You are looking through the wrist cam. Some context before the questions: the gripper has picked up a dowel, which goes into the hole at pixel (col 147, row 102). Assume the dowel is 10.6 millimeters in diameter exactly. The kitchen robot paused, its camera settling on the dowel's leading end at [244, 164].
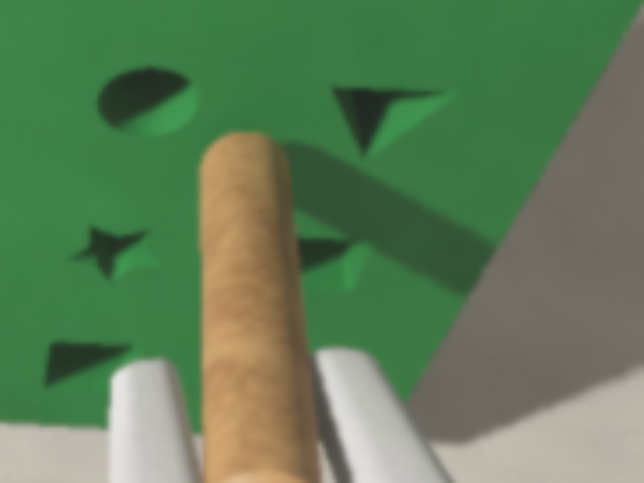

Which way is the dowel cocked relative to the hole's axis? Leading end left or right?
right

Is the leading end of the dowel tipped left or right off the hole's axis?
right

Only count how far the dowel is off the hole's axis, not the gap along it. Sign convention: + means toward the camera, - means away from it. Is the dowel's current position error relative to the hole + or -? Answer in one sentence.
The error is -.

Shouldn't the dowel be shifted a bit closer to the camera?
Yes

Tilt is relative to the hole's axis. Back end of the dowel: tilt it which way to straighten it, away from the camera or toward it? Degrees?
Away from the camera, 19.3°

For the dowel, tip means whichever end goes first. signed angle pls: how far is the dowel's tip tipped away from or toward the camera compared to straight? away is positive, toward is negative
+19.3°

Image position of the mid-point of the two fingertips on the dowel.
[239, 377]

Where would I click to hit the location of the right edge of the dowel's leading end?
[279, 162]

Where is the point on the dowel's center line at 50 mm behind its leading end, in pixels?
[259, 433]

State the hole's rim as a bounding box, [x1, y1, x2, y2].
[96, 67, 198, 136]

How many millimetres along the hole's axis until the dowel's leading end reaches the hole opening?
5 mm

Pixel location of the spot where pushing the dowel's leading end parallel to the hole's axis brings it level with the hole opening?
[241, 136]
